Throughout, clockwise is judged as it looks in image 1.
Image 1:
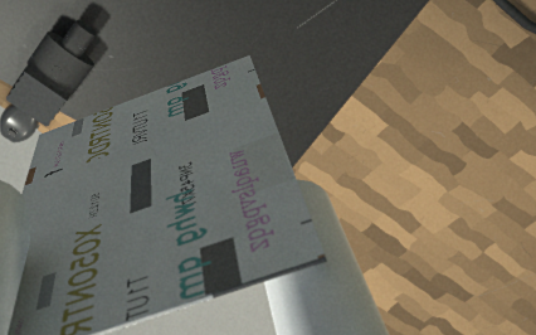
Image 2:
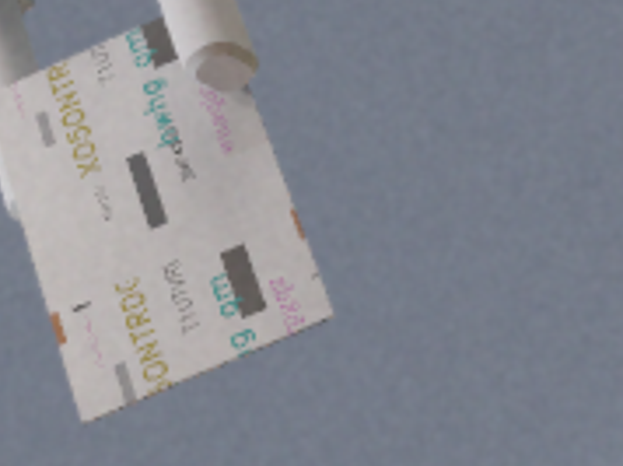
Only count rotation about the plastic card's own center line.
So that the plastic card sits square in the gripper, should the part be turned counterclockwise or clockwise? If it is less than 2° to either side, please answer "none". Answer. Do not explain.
Clockwise
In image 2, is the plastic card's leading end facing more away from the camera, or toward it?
Toward
